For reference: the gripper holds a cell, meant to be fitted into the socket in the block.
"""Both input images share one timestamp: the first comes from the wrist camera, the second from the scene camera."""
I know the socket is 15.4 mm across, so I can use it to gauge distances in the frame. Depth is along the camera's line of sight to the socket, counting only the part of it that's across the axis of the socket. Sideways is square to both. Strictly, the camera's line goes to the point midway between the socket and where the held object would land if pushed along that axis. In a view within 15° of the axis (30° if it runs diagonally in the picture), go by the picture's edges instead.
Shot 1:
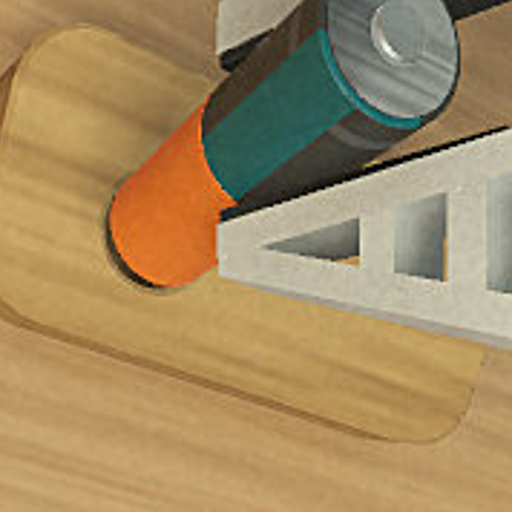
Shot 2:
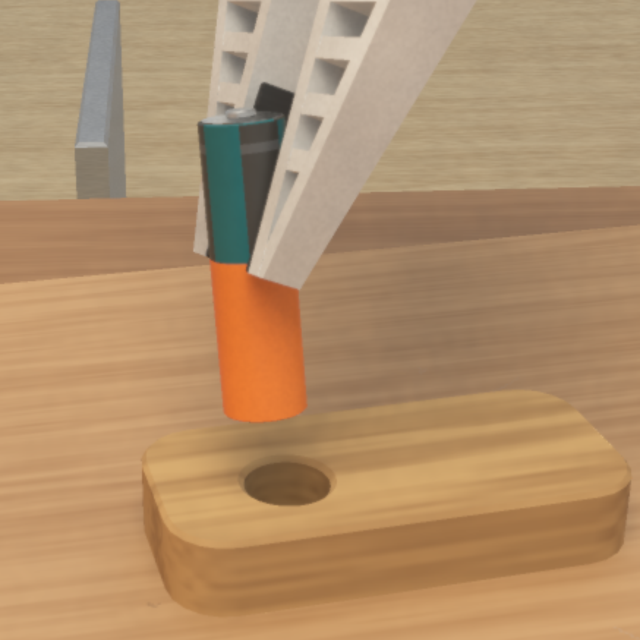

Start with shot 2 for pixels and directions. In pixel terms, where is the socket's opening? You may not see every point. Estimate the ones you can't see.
(287, 479)
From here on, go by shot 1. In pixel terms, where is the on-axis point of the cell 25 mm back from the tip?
(255, 153)
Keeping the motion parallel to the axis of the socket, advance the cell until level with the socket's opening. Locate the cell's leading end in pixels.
(120, 242)
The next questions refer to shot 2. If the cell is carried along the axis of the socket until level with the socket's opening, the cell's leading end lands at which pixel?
(264, 493)
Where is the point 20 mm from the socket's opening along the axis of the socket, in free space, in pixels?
(288, 379)
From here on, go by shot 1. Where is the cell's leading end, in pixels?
(163, 229)
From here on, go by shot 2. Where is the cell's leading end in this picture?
(265, 409)
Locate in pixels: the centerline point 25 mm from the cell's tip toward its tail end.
(253, 267)
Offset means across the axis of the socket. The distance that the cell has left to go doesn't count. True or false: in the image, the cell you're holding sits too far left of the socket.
True
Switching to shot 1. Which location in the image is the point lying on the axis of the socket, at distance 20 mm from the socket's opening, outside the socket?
(217, 214)
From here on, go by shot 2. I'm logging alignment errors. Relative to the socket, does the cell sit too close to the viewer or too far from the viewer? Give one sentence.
It sits too close to the viewer.
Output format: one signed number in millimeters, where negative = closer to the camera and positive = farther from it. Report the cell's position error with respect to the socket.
-4.6
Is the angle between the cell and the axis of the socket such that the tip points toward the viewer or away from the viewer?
Toward
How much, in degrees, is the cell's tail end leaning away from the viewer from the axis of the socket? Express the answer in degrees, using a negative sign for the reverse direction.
+10
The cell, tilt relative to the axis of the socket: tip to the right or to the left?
Right
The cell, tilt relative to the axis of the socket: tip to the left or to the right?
Right
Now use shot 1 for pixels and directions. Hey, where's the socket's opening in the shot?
(158, 231)
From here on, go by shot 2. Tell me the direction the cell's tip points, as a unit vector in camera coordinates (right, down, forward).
[0.10, 0.97, 0.23]
